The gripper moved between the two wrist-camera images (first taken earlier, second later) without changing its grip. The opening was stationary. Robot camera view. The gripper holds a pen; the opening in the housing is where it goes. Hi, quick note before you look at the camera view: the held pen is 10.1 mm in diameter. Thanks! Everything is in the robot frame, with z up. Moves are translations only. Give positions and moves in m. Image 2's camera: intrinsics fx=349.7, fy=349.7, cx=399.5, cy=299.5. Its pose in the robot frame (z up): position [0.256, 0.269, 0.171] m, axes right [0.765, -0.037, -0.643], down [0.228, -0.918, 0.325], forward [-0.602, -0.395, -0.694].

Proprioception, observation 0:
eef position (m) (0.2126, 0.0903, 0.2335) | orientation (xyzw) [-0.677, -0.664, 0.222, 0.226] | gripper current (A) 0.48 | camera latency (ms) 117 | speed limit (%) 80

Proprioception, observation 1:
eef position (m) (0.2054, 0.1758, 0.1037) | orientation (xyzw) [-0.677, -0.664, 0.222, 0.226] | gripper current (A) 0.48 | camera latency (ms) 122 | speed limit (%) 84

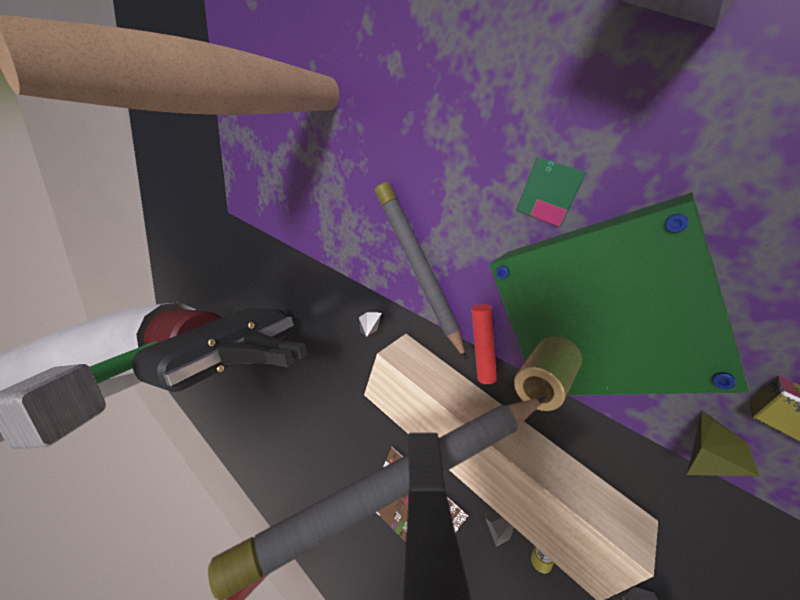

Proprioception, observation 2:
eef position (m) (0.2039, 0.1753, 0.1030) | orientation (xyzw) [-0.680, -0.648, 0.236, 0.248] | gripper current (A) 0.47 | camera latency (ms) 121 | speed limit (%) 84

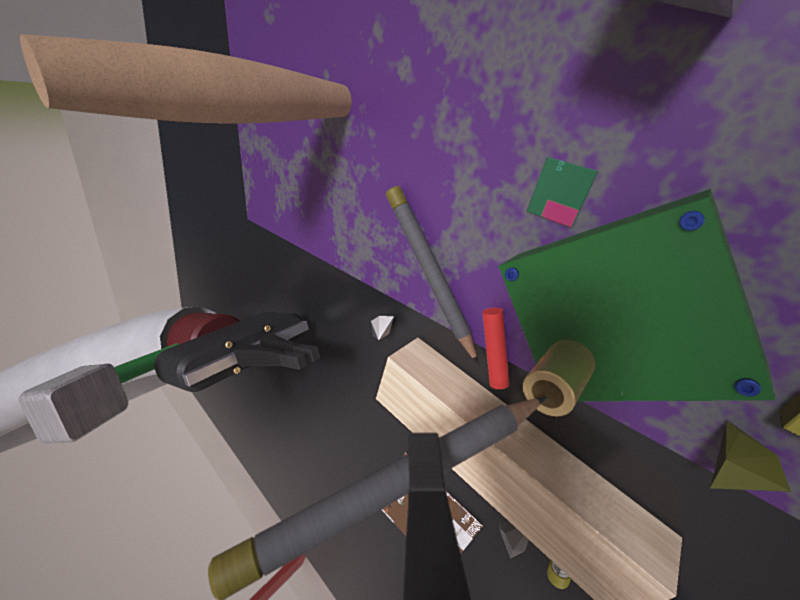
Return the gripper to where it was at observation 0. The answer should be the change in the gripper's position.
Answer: (0.0087, -0.0850, 0.1305)
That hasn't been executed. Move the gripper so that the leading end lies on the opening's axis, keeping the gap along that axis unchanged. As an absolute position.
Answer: (0.2042, 0.1766, 0.1030)
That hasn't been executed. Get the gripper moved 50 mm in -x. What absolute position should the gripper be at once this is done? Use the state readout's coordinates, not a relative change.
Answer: (0.1539, 0.1753, 0.1030)
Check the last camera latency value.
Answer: 121 ms
